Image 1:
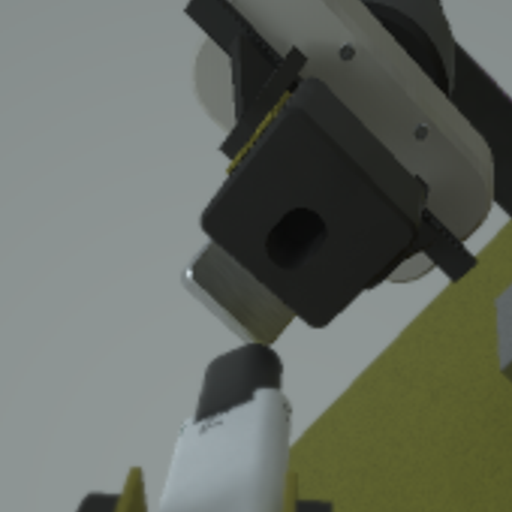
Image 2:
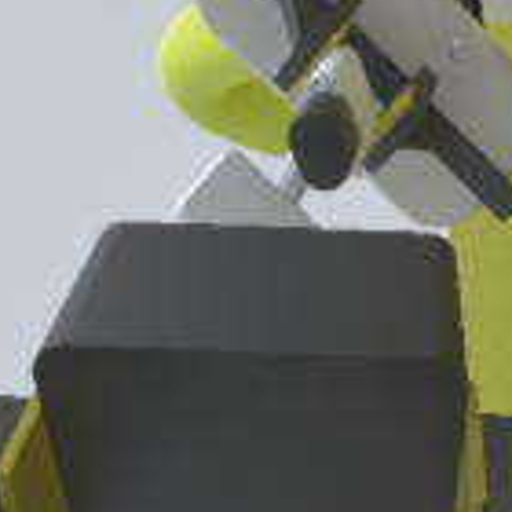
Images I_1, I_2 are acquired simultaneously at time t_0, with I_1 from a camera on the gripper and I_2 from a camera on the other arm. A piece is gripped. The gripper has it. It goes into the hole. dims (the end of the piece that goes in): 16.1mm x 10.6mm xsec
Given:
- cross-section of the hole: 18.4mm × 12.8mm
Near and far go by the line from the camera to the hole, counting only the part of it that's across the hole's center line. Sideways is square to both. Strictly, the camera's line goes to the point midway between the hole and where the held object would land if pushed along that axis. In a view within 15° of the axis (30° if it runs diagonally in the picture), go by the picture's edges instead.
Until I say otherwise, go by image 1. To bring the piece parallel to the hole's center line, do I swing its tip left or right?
Right
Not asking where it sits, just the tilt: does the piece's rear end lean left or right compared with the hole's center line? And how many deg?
Right, 6.6 degrees
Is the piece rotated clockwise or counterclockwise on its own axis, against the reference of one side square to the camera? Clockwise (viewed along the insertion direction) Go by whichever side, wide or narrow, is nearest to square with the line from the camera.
Counterclockwise
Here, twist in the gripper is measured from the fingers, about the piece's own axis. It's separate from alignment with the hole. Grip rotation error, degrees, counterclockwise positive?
+25.9°
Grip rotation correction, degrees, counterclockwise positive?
-25.9°
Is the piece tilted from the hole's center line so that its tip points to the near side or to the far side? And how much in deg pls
Far side, 6.6 degrees
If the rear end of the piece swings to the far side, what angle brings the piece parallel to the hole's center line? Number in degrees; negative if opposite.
6.6
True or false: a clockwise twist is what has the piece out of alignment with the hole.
True
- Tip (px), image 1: [244, 370]
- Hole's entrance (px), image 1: [295, 239]
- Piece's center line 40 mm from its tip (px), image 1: [223, 491]
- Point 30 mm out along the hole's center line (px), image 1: [272, 290]
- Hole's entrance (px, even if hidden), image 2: [280, 334]
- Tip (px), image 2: [318, 153]
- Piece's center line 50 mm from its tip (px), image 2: [347, 100]
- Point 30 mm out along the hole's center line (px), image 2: [298, 233]
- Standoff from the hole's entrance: 67.7 mm
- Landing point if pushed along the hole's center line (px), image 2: [285, 347]
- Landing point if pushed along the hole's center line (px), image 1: [302, 235]
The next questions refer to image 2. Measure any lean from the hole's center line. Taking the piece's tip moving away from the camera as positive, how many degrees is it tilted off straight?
-7.5°
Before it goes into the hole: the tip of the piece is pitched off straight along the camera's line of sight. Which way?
Toward the lens
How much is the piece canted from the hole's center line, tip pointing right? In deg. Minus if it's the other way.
-5.6
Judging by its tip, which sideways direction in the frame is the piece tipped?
Left
